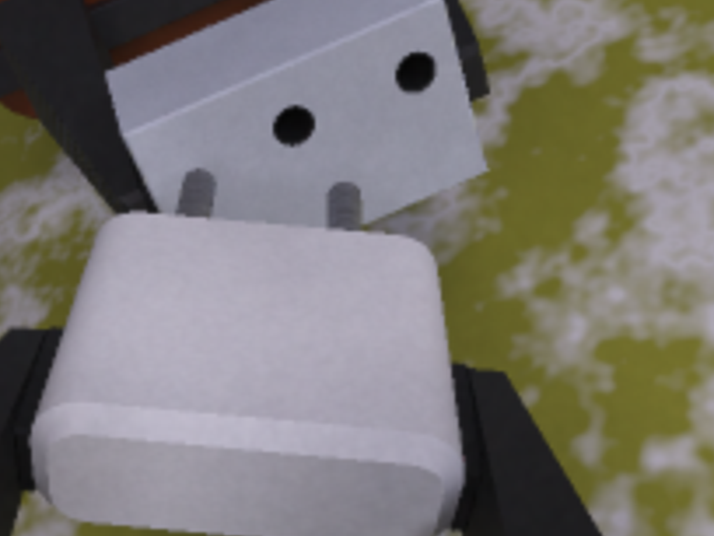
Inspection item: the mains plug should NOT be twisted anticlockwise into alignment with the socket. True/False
False
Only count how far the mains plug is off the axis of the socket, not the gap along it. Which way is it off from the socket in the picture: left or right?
Left
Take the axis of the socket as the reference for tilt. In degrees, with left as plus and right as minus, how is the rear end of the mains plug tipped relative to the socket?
+16°
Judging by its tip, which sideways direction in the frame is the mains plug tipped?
Right
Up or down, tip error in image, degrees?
Up 5°
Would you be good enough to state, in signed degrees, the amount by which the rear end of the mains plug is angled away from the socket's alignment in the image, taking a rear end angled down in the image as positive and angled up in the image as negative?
+5°
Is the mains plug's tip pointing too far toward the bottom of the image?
No
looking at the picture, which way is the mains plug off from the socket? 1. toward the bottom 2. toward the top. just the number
1
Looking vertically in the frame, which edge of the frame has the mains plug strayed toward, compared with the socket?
The bottom edge
